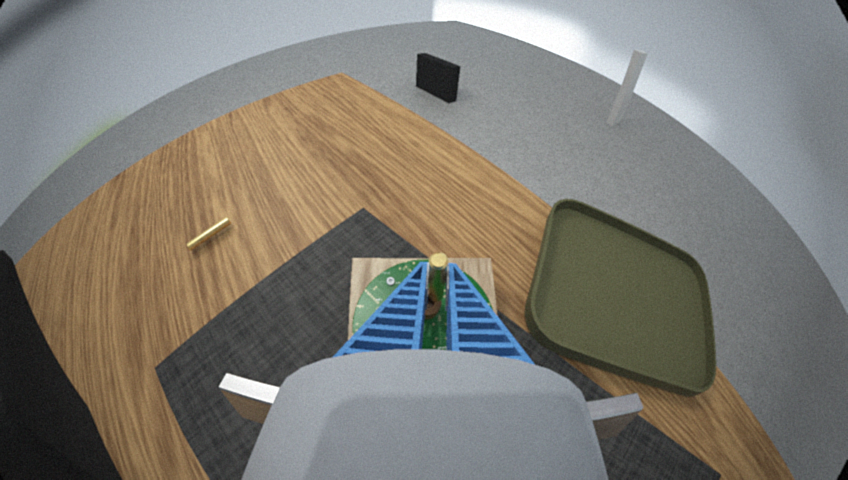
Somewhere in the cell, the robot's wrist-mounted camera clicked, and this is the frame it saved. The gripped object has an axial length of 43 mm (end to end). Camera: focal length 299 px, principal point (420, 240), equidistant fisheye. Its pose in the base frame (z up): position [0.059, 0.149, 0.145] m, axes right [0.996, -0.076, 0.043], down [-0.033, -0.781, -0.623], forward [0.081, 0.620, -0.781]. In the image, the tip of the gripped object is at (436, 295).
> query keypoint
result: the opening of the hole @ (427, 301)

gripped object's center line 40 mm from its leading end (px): (438, 262)
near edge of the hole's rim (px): (425, 308)
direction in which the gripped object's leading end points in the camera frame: [0.03, 0.47, 0.88]
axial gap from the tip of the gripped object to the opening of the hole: 3.7 mm
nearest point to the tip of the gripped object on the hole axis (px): (428, 299)
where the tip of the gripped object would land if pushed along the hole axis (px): (435, 297)
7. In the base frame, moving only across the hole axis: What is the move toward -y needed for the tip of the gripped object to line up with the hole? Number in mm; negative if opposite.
1.7
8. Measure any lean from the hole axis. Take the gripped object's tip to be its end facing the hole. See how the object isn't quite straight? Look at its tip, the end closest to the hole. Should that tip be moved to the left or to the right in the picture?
Left
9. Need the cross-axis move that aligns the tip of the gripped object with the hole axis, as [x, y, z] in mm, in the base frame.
[-4.2, -1.7, -0.4]
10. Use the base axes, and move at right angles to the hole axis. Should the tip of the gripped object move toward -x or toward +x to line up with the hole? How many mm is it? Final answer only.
-x, 4.2 mm
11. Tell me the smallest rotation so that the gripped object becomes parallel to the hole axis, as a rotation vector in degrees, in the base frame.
[2, 4, 1]
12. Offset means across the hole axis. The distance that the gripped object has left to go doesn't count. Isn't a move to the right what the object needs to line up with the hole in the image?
No
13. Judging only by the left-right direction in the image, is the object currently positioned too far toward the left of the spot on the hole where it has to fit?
No
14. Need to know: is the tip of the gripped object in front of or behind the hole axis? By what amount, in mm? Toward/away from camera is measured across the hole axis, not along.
behind, 3.2 mm
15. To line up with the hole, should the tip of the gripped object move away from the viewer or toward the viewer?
toward
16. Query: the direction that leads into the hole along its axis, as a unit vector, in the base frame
[0.01, 0.20, -0.98]
